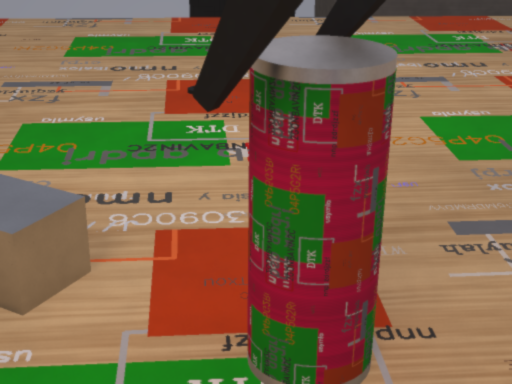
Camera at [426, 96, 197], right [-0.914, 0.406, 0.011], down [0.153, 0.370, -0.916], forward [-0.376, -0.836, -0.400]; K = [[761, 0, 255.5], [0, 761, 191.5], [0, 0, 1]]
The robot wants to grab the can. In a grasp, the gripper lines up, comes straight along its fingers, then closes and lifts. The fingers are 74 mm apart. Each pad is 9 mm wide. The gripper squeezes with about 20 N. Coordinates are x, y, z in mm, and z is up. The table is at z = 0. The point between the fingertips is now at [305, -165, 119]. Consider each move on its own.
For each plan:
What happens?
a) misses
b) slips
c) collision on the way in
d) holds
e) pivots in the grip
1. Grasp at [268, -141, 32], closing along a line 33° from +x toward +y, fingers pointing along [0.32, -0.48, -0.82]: c
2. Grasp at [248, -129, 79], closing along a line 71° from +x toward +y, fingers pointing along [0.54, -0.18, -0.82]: a
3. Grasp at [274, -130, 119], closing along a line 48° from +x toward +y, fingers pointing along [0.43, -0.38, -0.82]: b
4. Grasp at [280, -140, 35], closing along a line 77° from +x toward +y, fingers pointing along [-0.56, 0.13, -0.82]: d
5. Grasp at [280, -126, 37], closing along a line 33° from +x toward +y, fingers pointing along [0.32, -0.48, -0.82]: b
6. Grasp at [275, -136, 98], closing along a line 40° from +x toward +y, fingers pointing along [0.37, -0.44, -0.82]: b
